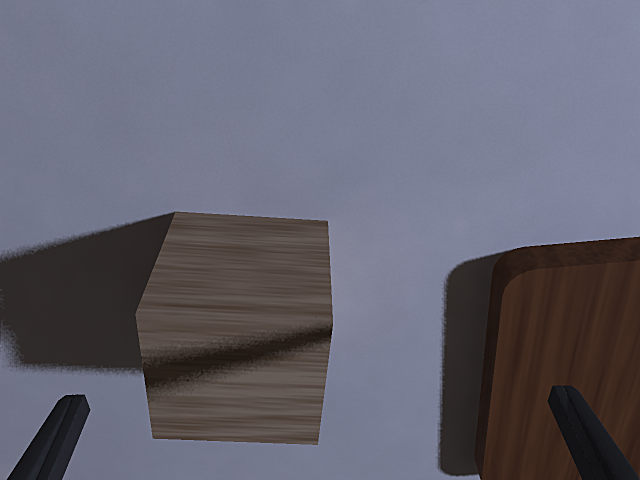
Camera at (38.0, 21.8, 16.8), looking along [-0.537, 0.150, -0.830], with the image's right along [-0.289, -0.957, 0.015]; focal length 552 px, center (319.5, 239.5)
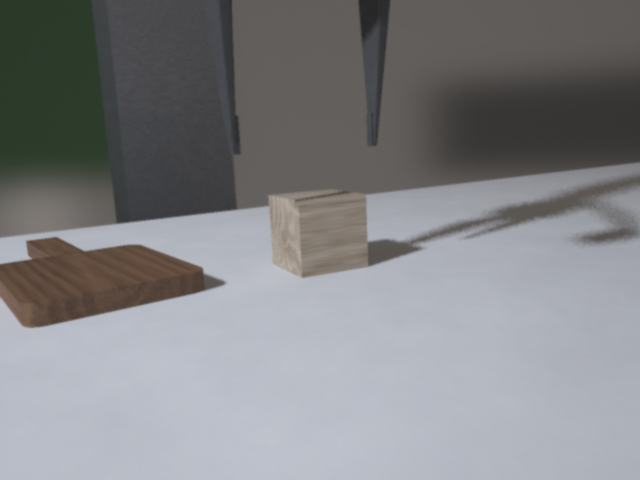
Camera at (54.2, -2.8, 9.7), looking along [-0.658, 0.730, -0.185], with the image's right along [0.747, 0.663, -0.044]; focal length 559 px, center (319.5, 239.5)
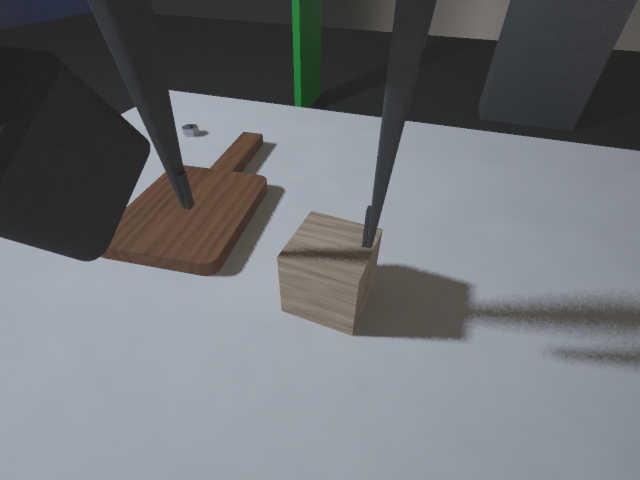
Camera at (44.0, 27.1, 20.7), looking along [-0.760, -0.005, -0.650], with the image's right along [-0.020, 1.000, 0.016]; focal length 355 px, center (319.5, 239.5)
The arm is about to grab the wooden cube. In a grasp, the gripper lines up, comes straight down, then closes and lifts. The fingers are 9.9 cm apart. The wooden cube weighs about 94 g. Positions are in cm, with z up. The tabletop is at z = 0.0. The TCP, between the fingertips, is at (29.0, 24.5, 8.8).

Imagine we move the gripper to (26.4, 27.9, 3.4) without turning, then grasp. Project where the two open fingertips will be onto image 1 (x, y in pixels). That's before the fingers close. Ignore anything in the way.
(91, 341) and (390, 335)

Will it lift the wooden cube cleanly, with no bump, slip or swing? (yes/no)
yes
